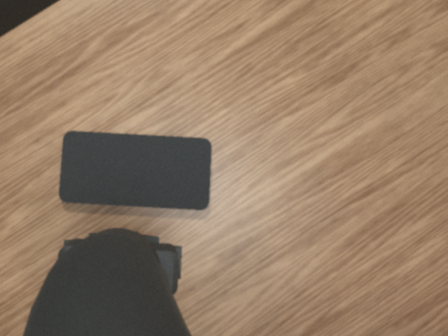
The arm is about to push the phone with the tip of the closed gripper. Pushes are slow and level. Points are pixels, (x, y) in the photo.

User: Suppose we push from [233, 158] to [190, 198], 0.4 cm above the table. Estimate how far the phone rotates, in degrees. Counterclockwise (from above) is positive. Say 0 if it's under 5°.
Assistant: -15
